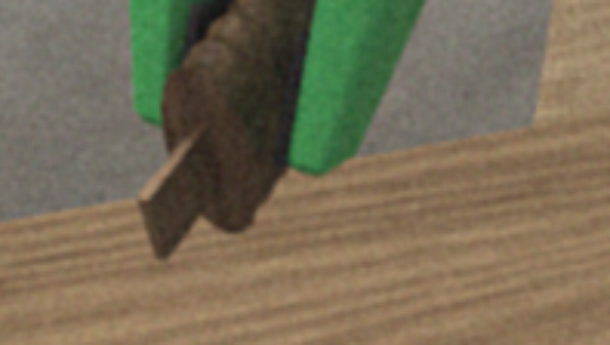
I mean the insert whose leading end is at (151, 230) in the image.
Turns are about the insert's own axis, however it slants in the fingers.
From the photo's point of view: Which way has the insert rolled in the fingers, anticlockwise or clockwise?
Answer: Anticlockwise
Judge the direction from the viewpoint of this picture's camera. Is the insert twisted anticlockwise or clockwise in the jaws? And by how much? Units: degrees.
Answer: Anticlockwise, 11 deg
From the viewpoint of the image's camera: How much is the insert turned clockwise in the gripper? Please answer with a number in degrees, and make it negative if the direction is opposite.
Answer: -11
